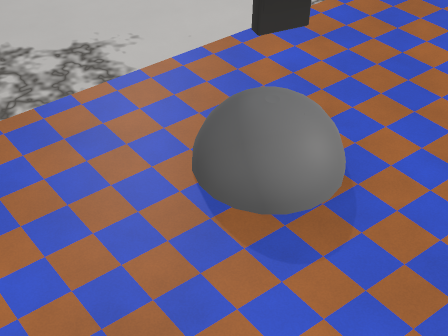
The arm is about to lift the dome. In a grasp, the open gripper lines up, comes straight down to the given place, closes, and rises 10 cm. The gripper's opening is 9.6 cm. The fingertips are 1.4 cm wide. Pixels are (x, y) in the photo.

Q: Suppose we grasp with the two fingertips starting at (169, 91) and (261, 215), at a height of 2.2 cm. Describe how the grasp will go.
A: It slips out as the fingers close.
